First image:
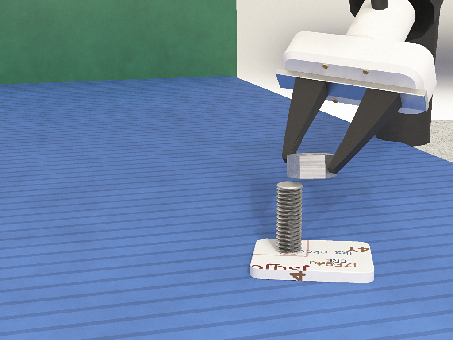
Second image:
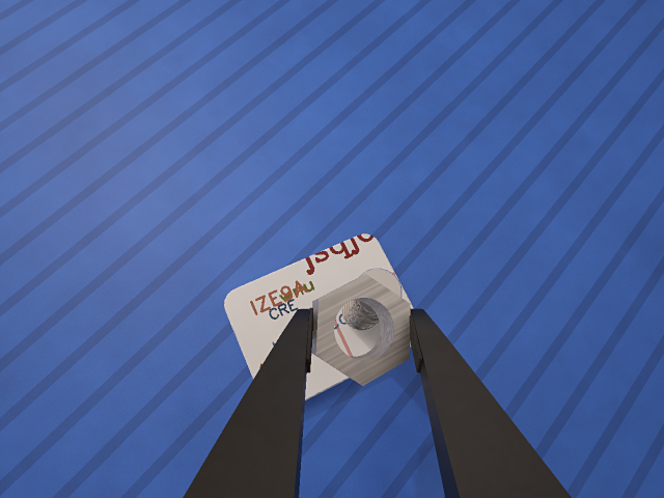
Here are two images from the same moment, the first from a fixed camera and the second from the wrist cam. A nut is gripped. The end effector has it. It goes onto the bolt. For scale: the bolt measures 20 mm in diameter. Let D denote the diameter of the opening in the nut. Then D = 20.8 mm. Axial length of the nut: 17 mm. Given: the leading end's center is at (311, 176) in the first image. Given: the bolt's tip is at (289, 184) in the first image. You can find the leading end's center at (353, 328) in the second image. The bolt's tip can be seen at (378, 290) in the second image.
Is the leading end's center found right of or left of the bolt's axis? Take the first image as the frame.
Right

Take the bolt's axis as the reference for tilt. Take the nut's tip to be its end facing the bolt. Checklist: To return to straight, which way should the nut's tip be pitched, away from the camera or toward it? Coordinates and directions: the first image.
The tip should be pitched 9° away from the camera.

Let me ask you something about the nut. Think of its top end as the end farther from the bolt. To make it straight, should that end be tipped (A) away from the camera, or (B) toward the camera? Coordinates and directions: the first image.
B

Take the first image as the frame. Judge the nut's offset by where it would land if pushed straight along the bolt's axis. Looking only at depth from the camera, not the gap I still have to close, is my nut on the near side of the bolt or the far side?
It's on the far side.

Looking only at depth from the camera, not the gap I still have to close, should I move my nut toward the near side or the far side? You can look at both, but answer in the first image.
Toward the near side.
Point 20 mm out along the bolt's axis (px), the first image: (289, 158)
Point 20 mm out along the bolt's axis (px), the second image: (389, 279)
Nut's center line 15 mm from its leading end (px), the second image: (363, 328)
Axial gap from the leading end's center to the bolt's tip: 3.9 mm
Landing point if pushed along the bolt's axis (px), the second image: (352, 329)
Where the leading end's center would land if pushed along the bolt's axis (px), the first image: (311, 181)

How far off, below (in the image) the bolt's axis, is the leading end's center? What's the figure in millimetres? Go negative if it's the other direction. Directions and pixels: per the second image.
15.2

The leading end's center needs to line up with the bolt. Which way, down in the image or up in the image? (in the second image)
Up
